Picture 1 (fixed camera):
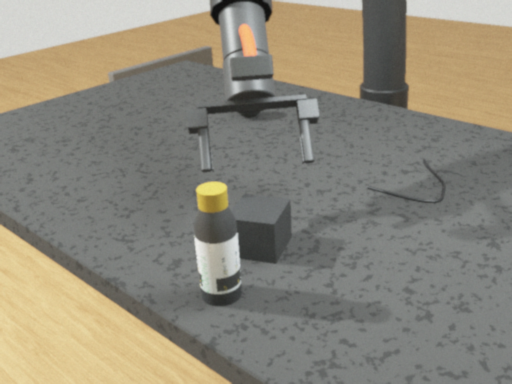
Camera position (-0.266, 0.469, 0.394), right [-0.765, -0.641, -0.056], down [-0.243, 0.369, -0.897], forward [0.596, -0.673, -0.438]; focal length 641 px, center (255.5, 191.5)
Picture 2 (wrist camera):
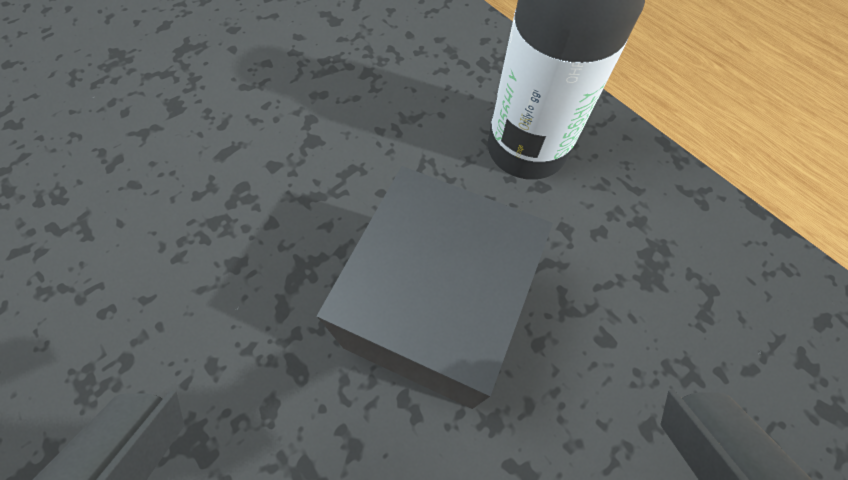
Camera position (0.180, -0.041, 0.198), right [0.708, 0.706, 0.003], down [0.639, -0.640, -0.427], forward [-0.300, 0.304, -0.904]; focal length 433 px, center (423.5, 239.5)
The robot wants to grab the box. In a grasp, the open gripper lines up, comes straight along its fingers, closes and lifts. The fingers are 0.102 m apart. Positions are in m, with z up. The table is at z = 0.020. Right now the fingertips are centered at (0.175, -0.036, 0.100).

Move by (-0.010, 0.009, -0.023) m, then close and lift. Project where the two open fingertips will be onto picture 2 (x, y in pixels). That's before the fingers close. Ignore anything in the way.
(233, 360) and (605, 359)

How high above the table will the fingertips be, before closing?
0.057 m

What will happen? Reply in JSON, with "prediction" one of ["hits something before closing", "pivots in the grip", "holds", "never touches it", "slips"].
{"prediction": "never touches it"}
